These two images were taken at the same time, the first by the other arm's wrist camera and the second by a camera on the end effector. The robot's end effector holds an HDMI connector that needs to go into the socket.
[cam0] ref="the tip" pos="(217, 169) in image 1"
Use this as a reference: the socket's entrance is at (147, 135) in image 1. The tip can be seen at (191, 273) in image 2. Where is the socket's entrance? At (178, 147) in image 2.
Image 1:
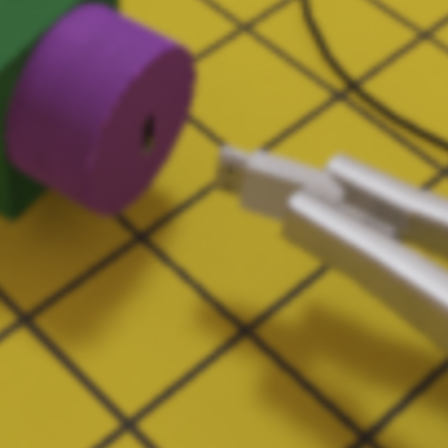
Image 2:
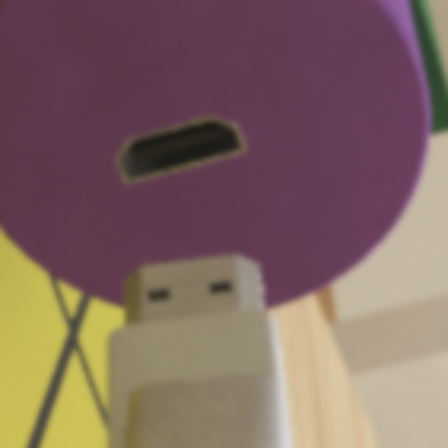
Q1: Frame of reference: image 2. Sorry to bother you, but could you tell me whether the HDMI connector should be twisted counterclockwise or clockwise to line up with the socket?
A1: Counterclockwise
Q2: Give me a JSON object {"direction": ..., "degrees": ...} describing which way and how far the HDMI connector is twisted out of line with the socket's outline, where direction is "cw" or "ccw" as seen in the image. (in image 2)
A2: {"direction": "cw", "degrees": 11.0}
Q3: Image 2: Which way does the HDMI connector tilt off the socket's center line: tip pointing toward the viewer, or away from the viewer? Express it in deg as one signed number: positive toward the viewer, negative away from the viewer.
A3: 11.2
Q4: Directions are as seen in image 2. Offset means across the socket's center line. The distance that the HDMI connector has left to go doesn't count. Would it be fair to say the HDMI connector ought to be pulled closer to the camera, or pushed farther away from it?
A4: pushed
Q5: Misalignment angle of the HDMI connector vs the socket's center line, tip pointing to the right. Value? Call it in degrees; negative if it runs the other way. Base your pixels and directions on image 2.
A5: -4.6
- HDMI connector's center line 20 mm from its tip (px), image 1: (282, 191)
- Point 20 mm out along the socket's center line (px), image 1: (202, 165)
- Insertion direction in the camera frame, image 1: [-0.81, -0.46, 0.37]
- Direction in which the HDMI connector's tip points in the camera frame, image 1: [-0.91, -0.32, 0.26]
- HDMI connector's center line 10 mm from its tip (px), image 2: (195, 352)
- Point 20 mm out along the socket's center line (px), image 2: (171, 250)
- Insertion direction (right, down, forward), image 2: [0.03, -0.42, 0.91]
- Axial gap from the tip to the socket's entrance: 25.6 mm
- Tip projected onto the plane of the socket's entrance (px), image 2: (197, 137)
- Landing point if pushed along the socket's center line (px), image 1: (146, 131)
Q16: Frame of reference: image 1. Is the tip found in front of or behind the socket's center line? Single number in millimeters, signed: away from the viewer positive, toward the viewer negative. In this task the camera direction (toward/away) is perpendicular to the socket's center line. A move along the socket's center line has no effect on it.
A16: -2.5
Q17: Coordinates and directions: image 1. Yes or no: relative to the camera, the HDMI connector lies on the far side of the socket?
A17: No
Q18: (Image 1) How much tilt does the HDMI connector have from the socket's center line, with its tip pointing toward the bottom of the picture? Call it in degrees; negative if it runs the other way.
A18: 9.7
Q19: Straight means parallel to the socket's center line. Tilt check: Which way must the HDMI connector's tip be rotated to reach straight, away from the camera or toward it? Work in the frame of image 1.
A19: The tip must be rotated 7.3° away from the camera.
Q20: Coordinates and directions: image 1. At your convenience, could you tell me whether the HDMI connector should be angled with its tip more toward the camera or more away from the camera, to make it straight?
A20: Away
